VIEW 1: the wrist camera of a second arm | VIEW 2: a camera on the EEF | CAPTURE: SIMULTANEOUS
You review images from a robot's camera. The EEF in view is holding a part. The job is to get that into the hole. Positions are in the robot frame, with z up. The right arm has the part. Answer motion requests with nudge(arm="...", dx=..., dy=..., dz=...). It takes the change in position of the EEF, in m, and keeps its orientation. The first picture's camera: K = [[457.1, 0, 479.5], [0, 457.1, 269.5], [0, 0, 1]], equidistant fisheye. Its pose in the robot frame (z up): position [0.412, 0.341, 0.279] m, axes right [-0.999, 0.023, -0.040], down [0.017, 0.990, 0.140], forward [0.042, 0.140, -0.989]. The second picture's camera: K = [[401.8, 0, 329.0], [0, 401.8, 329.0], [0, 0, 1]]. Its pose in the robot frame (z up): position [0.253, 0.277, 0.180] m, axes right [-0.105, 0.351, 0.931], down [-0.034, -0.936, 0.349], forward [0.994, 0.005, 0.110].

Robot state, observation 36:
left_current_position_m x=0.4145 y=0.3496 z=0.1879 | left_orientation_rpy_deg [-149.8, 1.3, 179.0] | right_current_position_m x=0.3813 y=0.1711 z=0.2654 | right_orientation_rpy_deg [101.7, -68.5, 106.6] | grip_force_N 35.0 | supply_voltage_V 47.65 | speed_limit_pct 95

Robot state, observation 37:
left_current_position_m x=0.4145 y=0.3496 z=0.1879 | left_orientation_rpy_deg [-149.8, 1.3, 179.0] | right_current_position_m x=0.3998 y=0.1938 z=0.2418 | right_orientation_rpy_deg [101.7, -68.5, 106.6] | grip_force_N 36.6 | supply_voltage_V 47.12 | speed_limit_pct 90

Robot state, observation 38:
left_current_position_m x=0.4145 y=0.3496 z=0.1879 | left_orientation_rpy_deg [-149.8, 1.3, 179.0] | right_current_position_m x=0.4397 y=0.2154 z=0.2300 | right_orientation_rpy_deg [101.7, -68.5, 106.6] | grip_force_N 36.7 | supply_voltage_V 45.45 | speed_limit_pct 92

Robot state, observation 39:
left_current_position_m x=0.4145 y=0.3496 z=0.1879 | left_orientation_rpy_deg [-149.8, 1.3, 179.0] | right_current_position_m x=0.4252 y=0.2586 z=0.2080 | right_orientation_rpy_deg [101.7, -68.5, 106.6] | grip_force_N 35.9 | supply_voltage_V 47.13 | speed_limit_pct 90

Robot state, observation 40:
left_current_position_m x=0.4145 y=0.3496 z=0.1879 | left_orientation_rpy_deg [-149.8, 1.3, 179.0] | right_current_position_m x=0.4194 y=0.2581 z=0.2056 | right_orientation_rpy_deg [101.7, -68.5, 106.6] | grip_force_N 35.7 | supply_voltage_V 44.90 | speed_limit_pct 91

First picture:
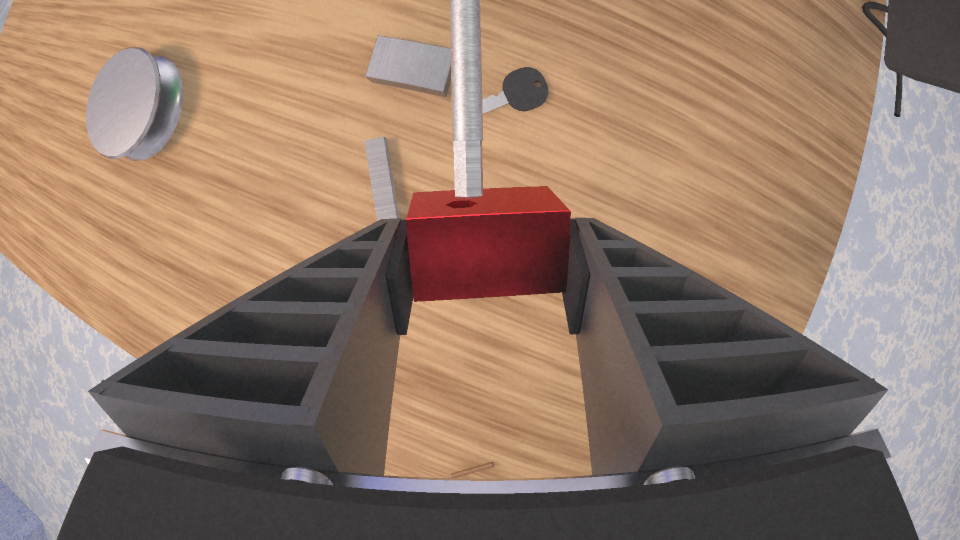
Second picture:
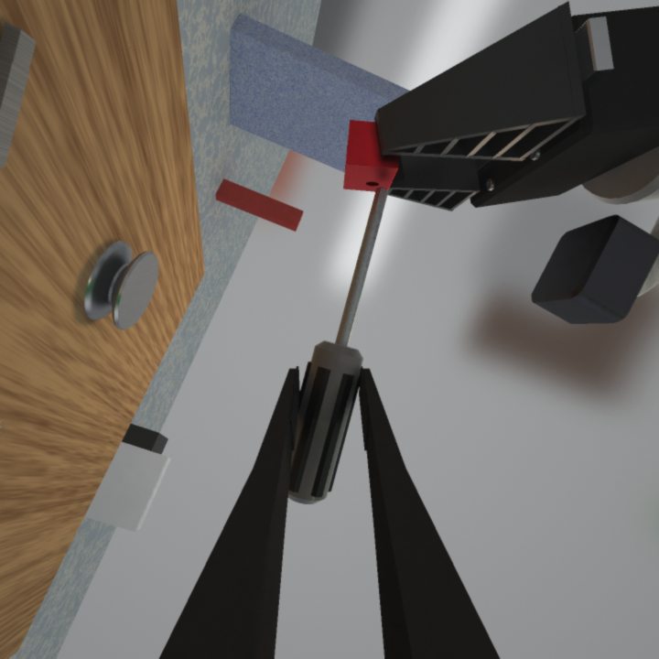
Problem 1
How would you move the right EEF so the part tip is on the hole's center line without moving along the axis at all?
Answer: nudge(arm="right", dx=0.0018, dy=-0.0011, dz=-0.0039)
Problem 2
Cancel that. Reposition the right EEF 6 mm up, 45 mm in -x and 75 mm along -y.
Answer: nudge(arm="right", dx=-0.0450, dy=-0.0750, dz=0.0060)
